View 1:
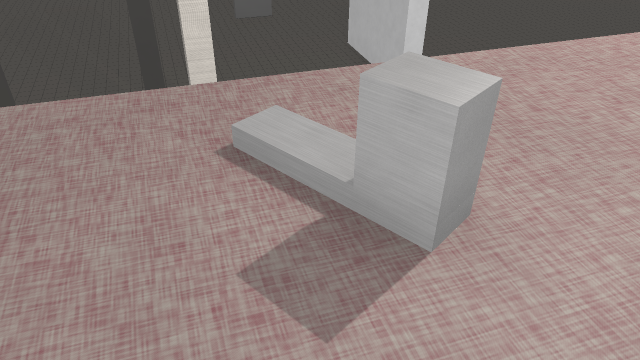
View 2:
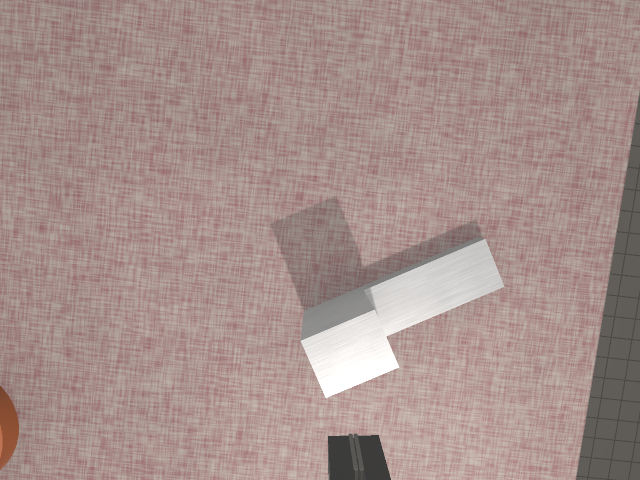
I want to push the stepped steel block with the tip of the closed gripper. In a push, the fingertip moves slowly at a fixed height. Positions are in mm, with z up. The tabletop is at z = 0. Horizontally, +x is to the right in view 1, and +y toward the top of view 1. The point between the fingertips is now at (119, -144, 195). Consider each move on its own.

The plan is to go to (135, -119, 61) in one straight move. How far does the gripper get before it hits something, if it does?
About 127 mm

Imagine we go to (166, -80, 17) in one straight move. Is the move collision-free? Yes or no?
Yes

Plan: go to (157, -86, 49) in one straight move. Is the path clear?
Yes

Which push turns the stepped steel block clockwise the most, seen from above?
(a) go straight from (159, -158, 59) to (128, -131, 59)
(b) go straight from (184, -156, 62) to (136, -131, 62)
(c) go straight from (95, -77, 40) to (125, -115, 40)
(c)

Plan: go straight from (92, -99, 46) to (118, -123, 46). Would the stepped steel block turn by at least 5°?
No.

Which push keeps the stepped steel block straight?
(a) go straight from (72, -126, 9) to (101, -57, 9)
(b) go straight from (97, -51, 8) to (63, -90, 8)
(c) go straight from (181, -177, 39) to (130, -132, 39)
(c)
